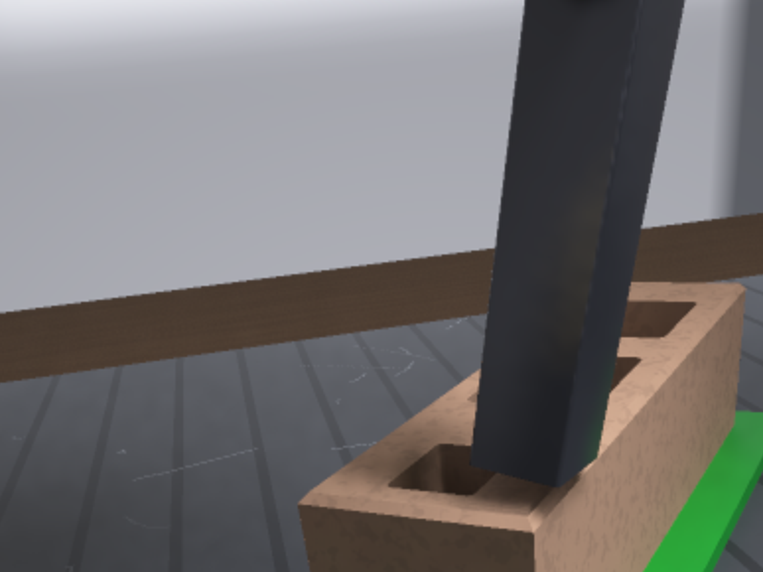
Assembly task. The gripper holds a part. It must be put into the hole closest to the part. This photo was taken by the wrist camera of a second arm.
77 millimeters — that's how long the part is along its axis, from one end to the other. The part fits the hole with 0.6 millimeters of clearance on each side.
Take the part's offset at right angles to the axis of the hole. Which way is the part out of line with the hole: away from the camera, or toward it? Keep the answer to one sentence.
It is out of line toward the camera.
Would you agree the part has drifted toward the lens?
Yes
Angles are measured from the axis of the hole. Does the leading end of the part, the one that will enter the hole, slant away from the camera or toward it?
toward
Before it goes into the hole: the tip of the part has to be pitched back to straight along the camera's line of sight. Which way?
Away from the lens
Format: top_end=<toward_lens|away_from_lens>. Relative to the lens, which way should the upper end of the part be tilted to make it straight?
top_end=toward_lens
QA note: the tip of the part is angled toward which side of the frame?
Left
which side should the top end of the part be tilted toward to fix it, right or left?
left
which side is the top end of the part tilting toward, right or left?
right
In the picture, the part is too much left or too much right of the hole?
Too much right
